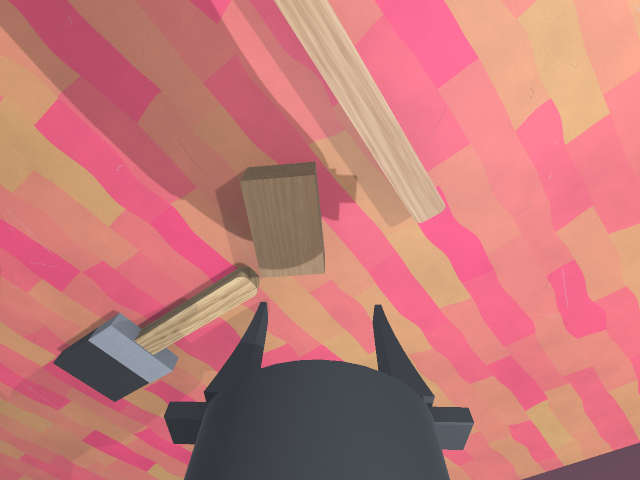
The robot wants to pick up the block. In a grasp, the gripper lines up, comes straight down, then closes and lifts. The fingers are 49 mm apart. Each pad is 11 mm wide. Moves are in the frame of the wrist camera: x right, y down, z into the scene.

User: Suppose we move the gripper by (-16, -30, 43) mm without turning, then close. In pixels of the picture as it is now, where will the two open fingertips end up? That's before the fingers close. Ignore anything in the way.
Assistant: (251, 245) and (335, 247)

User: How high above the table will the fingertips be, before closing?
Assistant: 18 mm

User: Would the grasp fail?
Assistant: No

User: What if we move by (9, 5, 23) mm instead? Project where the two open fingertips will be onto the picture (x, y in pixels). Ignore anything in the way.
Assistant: (290, 311) and (383, 313)

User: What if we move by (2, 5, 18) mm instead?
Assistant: (276, 314) and (372, 316)
